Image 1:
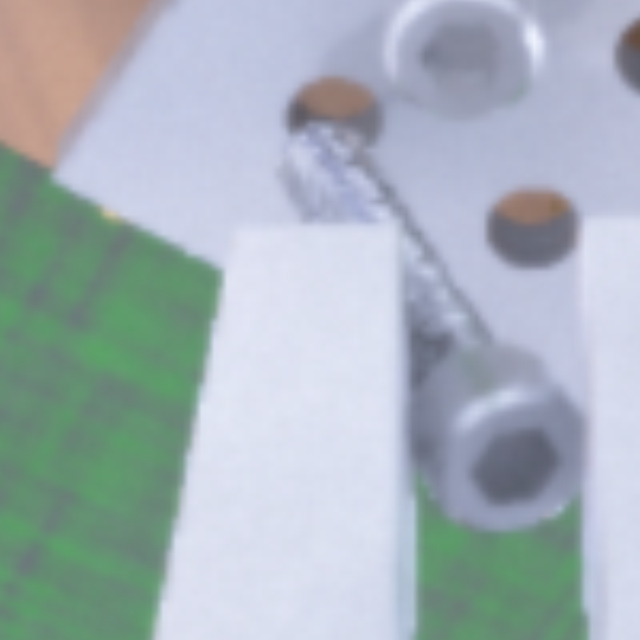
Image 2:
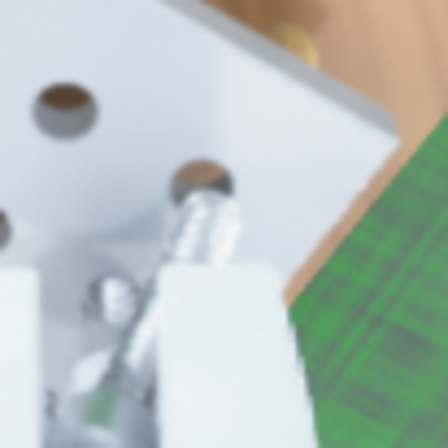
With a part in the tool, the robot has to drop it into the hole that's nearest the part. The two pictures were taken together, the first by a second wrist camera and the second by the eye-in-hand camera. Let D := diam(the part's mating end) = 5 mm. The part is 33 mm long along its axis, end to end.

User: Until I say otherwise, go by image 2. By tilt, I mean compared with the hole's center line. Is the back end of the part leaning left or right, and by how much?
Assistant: Left, 18°
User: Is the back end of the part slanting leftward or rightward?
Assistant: It slants leftward.
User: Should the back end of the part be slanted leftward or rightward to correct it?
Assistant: It should be slanted rightward.
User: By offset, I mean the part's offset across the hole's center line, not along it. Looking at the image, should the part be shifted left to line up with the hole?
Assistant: Yes
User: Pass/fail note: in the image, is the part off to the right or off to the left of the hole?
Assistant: Off to the right
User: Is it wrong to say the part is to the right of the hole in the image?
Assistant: No
